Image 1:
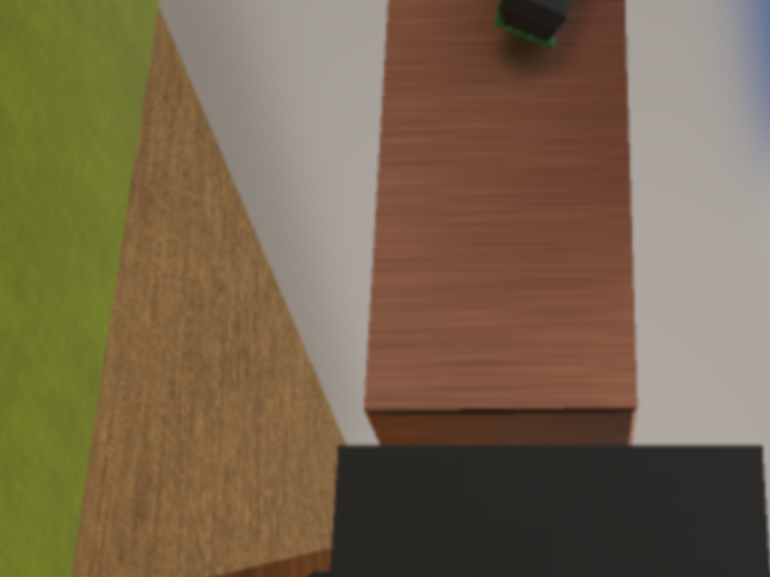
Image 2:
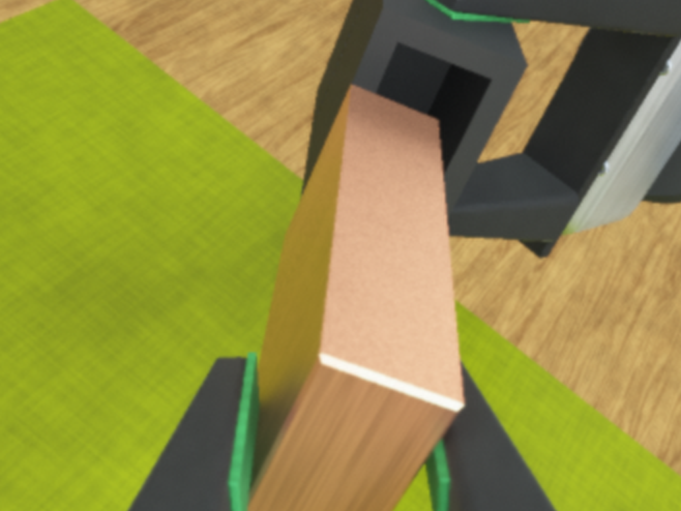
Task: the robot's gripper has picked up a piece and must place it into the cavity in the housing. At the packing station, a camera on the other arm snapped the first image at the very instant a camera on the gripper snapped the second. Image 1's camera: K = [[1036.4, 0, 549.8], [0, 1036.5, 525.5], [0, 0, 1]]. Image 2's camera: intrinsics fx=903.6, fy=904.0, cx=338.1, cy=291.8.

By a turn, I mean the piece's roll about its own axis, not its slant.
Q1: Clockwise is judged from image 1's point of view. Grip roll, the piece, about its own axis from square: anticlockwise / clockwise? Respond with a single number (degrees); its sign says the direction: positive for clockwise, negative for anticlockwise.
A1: -23

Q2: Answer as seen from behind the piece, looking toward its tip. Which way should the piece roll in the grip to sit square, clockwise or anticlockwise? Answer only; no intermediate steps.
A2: Anticlockwise

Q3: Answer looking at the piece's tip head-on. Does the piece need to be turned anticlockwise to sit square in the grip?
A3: No

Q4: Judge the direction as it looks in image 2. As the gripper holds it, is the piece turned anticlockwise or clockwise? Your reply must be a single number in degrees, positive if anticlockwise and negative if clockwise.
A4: -23
